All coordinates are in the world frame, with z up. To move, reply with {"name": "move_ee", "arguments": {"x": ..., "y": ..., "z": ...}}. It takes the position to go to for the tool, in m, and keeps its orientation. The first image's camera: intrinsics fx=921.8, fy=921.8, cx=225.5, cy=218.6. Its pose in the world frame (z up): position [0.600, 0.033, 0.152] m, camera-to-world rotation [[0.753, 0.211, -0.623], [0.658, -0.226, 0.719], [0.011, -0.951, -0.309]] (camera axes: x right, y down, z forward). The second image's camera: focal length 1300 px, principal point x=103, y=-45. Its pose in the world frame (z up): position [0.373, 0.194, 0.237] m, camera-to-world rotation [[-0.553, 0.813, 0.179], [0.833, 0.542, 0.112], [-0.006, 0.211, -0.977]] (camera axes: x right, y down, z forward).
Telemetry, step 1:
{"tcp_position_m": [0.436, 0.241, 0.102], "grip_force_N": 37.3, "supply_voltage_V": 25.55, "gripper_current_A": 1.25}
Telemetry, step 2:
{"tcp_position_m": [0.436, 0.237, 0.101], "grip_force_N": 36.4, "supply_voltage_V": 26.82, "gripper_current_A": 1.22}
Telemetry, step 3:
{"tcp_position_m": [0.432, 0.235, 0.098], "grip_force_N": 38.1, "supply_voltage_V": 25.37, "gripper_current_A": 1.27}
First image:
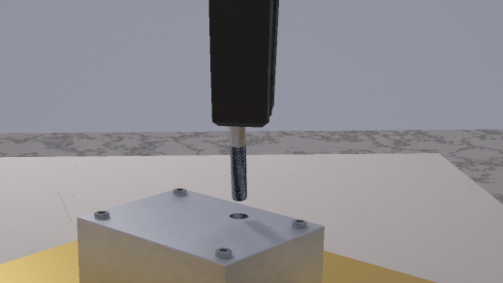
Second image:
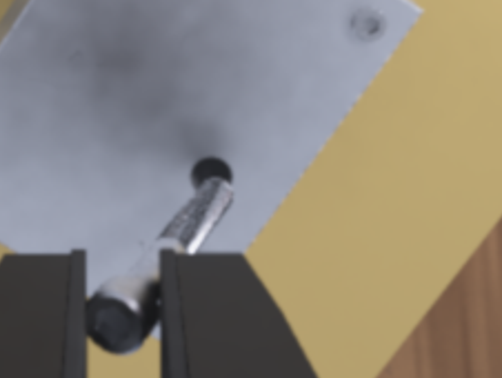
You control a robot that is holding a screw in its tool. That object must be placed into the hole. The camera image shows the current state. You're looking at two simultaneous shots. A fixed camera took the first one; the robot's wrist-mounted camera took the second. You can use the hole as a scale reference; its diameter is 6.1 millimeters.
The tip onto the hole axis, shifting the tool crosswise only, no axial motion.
{"name": "move_ee", "arguments": {"x": 0.432, "y": 0.235, "z": 0.098}}
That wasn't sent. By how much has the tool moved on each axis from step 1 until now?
[-0.004, -0.006, -0.004]
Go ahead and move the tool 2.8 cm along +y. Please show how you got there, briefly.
Now at [0.432, 0.235, 0.098]
Move by [0.000, 0.028, 0.000]
x: 0.432 + 0.000 = 0.432
y: 0.235 + 0.028 = 0.263
z: 0.098 + 0.000 = 0.098
=> {"name": "move_ee", "arguments": {"x": 0.432, "y": 0.263, "z": 0.098}}
